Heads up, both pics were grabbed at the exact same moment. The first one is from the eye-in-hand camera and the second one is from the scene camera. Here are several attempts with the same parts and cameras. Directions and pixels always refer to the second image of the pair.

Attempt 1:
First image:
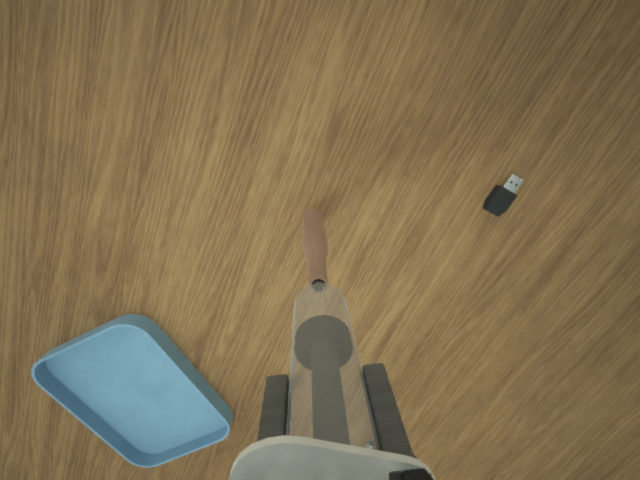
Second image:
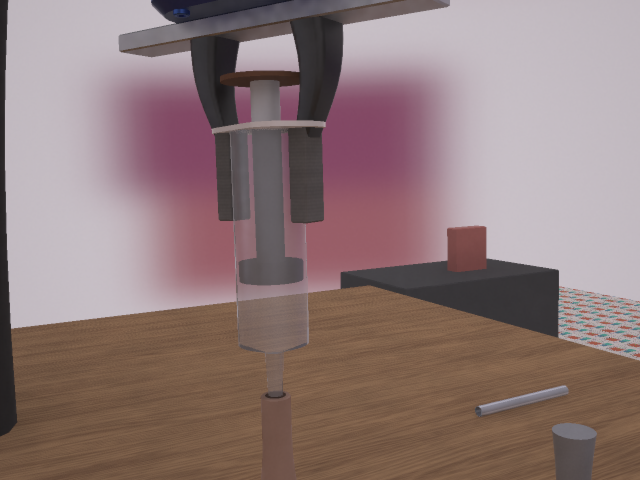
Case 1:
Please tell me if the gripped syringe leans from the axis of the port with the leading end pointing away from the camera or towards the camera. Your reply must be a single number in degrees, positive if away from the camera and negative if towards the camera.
0
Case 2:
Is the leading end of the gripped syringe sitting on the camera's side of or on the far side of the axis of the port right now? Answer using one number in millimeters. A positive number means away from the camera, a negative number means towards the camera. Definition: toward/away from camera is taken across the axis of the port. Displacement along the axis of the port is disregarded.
0.0
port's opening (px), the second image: [275, 395]
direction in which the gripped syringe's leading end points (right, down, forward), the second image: [0.03, 0.99, 0.11]

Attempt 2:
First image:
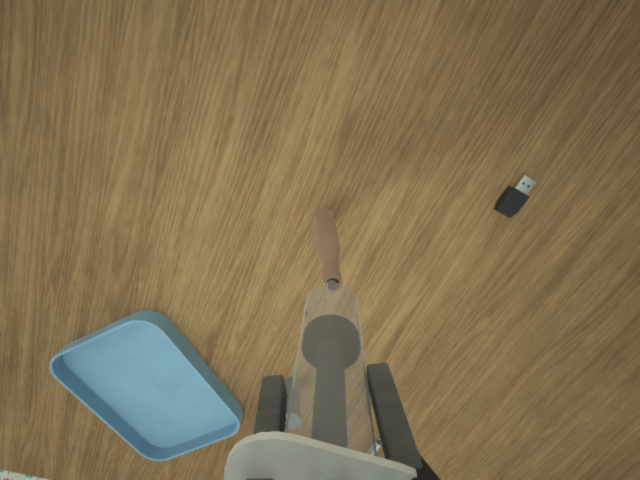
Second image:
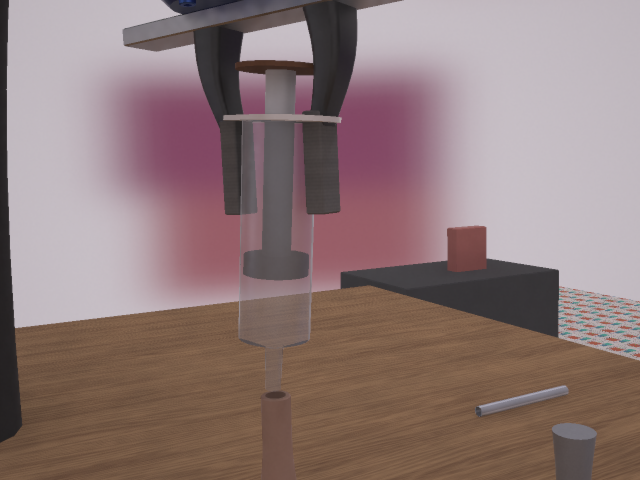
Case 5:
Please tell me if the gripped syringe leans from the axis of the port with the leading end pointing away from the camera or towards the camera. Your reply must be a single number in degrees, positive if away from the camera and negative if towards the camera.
3
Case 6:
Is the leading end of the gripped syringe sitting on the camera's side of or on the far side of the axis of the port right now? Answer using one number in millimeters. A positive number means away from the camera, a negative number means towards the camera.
-1.6
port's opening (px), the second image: [275, 395]
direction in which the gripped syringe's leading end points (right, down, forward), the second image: [-0.03, 0.99, 0.15]

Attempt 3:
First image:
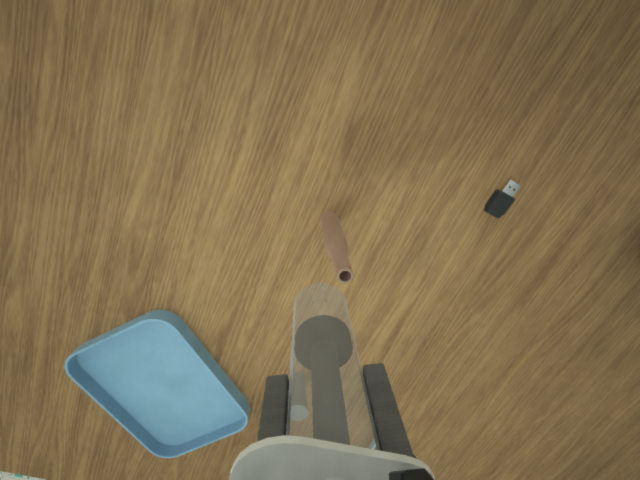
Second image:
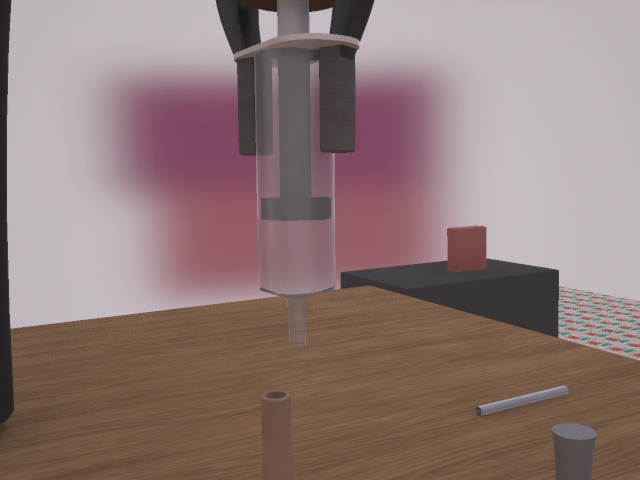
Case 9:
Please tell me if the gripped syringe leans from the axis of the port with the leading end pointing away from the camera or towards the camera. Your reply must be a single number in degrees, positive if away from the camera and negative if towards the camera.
-1
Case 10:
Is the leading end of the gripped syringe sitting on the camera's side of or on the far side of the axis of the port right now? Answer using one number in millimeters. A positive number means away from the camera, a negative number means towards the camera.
-15.6
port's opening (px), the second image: [275, 395]
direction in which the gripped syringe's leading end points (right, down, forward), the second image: [0.01, 1.00, 0.10]
